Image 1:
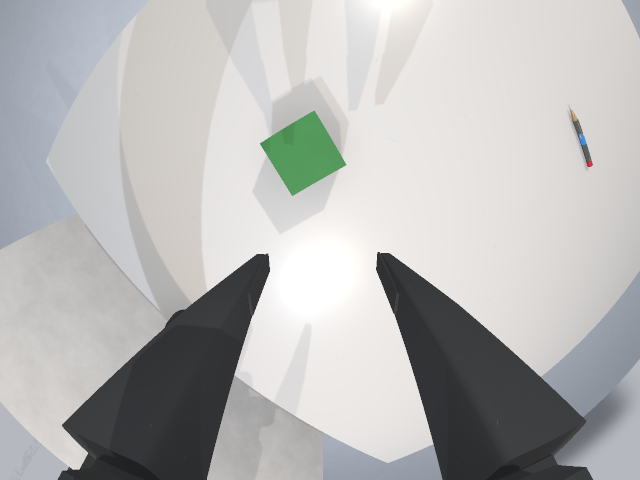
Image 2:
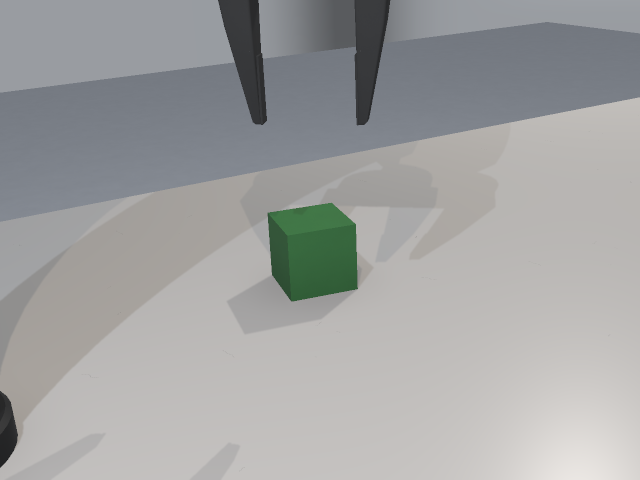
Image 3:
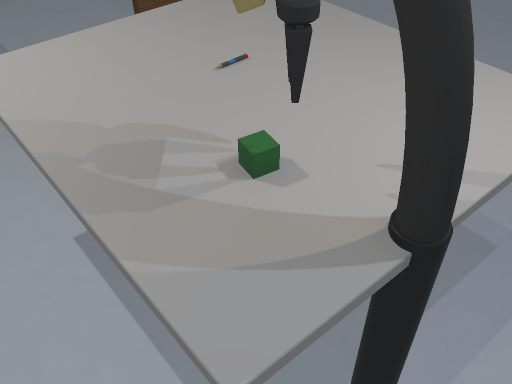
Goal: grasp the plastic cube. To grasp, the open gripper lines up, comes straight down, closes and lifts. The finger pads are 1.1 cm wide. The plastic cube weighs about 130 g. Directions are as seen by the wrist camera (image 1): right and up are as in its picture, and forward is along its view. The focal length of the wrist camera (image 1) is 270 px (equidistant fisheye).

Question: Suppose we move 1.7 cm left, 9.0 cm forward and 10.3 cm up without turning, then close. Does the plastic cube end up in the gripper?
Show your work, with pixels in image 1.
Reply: Open fingertips: (271, 143) and (335, 141)
Their height above the table: 1.8 cm
Way in: a finger hits the plastic cube at (263, 149).
Answer: No.
